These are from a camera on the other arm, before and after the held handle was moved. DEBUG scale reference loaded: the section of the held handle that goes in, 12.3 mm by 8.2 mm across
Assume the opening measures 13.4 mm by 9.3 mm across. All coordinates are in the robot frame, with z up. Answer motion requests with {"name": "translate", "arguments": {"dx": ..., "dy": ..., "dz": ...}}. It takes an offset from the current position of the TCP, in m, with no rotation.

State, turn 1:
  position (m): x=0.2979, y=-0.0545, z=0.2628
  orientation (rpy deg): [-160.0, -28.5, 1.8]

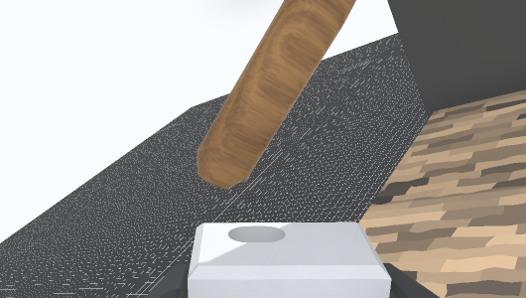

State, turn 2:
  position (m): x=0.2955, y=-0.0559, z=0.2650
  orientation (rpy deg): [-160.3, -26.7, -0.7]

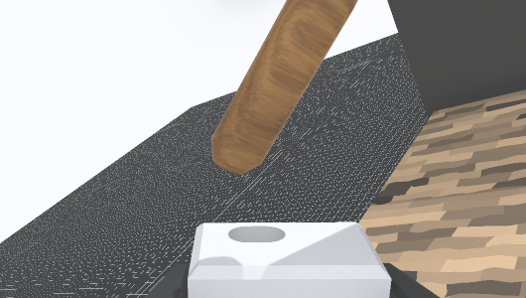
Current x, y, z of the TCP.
x=0.2955, y=-0.0559, z=0.2650
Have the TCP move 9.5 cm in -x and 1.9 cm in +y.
{"name": "translate", "arguments": {"dx": -0.0950, "dy": 0.0190, "dz": 0.0000}}
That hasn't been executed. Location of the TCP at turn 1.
x=0.2979, y=-0.0545, z=0.2628
